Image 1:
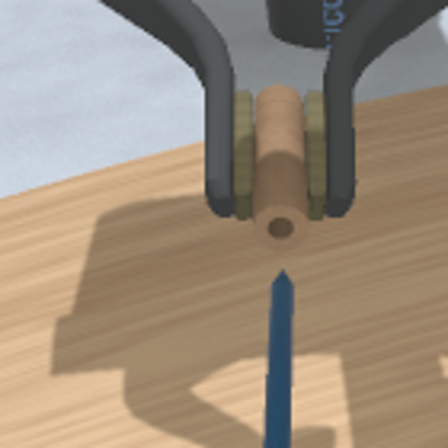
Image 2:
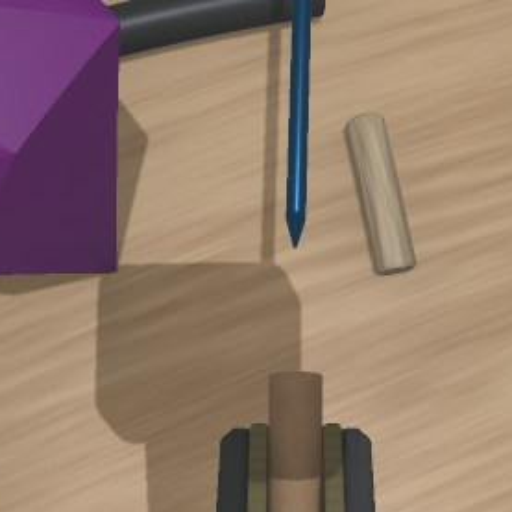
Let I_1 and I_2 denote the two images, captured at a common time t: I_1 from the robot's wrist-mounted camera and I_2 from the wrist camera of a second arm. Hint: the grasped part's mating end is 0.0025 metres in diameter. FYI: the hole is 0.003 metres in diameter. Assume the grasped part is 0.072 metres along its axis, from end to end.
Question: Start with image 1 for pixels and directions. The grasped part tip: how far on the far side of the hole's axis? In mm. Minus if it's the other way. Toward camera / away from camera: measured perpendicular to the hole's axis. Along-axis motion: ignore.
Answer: -4.4

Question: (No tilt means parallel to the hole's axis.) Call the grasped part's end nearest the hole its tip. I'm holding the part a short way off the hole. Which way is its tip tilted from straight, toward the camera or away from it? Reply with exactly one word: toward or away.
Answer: away

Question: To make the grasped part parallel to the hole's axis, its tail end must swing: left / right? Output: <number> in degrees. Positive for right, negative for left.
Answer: 1

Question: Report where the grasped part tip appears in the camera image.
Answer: (282, 270)

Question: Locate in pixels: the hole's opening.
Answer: (280, 228)

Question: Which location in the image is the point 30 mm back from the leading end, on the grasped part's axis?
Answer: (277, 434)

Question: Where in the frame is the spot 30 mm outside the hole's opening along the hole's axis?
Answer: (283, 391)

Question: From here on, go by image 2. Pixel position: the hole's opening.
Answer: (295, 375)

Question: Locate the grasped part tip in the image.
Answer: (295, 248)

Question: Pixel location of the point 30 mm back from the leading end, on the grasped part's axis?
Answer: (301, 30)

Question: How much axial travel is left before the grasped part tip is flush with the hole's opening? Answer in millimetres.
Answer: 15.0 mm

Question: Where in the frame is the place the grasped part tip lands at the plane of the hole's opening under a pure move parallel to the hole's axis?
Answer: (295, 369)

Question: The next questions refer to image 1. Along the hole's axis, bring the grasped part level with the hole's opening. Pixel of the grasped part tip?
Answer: (281, 197)

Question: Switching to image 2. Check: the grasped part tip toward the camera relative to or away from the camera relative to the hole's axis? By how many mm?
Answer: toward, 4.4 mm

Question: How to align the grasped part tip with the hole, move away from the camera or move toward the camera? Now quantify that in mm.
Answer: away, 4.4 mm
